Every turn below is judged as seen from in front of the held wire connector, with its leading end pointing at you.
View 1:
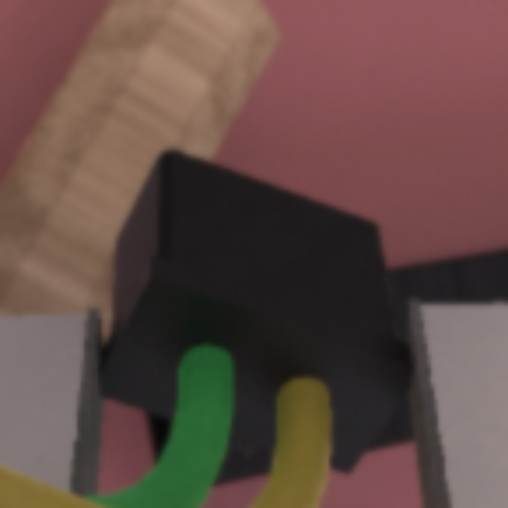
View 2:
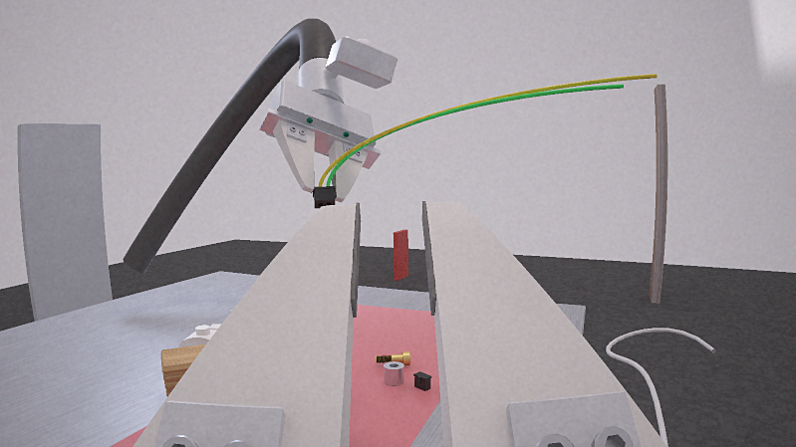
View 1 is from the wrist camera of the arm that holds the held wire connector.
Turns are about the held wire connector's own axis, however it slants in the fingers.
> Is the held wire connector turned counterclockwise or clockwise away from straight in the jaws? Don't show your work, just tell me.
Counterclockwise

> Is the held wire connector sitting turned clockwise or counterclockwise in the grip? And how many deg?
Counterclockwise, 26.0°
